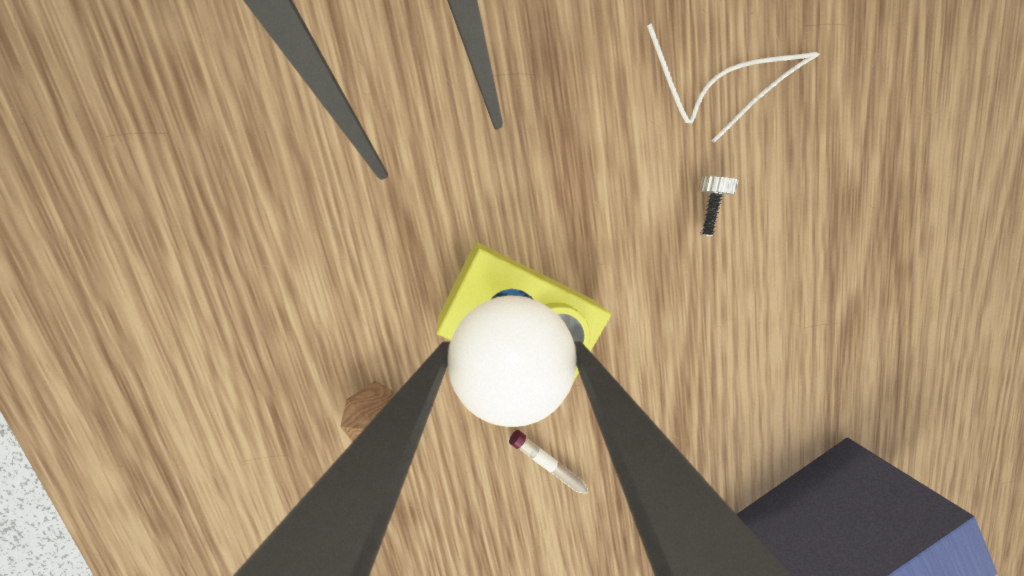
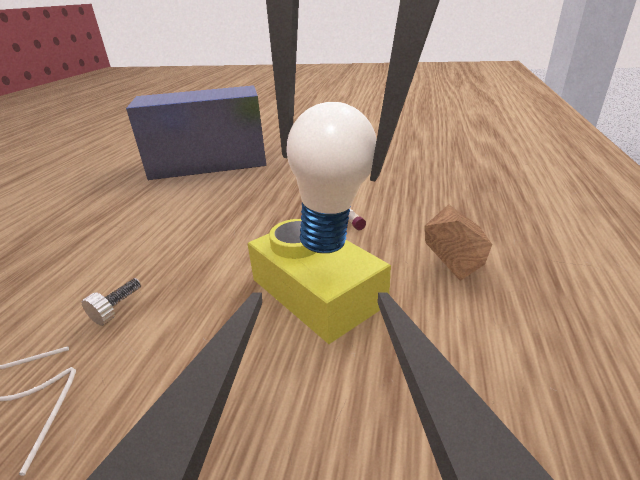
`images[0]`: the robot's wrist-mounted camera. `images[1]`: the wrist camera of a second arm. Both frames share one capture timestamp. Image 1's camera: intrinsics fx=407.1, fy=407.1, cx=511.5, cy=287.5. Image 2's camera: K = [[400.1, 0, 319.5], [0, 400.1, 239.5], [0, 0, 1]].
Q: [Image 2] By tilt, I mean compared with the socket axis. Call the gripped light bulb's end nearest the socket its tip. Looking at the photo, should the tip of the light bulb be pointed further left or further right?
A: It should be pointed further right.

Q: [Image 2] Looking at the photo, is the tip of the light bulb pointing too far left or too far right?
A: It's pointing too far left.

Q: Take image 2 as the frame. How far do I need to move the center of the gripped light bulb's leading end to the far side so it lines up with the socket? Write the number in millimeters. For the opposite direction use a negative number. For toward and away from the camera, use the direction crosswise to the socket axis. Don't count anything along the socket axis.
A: 26.0

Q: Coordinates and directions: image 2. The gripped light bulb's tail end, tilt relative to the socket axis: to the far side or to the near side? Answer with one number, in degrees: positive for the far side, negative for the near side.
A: -5

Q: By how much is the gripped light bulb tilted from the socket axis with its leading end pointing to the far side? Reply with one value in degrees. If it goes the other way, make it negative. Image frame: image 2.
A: 5

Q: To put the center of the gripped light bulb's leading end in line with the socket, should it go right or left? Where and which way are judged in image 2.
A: left

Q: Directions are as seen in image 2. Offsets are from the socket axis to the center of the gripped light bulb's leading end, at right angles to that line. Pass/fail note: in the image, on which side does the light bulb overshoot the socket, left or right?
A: Right
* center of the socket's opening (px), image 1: (558, 338)
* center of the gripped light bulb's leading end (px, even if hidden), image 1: (512, 314)
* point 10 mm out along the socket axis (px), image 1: (564, 346)
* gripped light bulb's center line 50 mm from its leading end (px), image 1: (512, 355)
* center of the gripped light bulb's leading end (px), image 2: (322, 240)
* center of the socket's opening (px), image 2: (295, 231)
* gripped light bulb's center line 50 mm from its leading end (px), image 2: (331, 156)
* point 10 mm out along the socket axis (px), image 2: (294, 217)
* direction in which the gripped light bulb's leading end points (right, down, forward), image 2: [-0.08, 0.80, 0.59]
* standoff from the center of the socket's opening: 8.6 mm
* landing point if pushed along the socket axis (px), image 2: (323, 253)
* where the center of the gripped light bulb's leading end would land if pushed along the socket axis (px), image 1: (509, 309)

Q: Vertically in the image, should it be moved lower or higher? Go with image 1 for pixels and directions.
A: Lower

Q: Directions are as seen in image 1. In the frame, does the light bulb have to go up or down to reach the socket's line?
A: It has to go down in the frame.

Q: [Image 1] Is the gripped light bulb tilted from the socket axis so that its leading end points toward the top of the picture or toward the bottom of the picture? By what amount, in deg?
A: down, 1 degree
